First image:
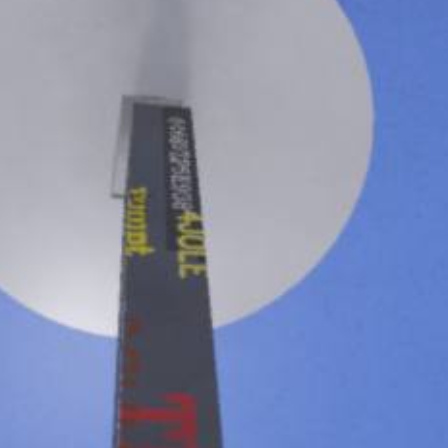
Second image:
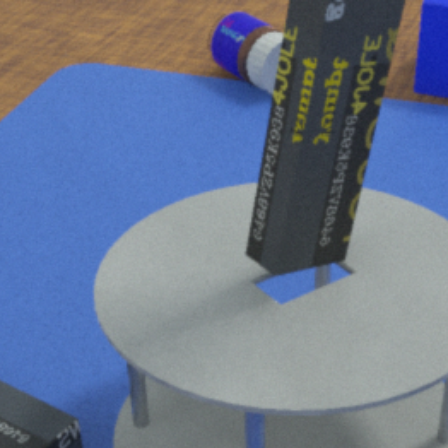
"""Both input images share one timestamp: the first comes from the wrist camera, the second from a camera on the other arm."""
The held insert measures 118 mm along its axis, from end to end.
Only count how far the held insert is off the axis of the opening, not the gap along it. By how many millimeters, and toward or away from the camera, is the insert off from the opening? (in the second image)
1.0 mm away from the camera.
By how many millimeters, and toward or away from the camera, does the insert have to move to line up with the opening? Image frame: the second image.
1.0 mm toward the camera.
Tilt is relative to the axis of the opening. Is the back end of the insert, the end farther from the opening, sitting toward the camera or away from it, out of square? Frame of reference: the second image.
Away from it
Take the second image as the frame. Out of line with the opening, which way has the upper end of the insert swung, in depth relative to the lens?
Away from the lens
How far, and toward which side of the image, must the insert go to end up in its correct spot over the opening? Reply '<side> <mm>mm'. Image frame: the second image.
right 2.3mm
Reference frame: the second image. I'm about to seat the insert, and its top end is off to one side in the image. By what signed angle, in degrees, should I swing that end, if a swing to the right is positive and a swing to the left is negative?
-9°
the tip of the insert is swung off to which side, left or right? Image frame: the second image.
left
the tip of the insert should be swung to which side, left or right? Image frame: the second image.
right
